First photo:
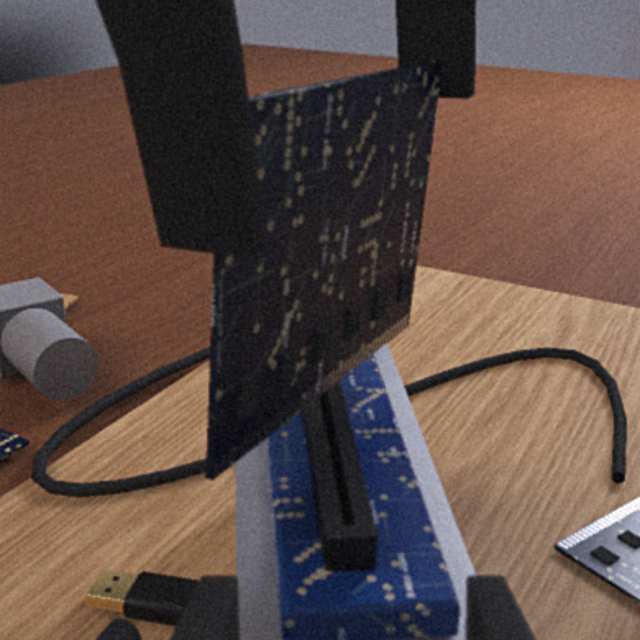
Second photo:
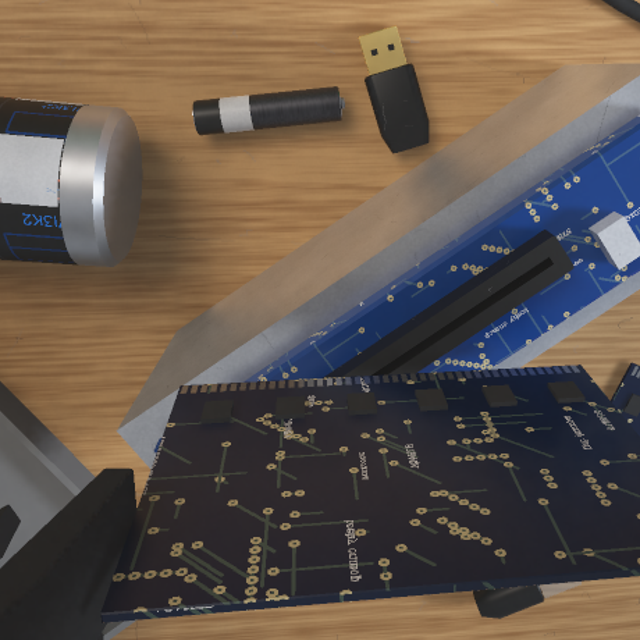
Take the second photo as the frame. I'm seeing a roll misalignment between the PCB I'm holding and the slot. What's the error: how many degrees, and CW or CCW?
33.8° CW
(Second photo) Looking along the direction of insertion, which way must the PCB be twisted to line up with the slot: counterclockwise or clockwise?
counterclockwise
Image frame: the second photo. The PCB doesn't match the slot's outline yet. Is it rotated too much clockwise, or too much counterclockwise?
It's rotated too much clockwise.
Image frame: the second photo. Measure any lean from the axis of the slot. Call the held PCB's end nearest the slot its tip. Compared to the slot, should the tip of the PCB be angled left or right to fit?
Right.
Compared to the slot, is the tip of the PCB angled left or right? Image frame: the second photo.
Left.
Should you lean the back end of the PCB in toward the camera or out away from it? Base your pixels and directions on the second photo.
toward
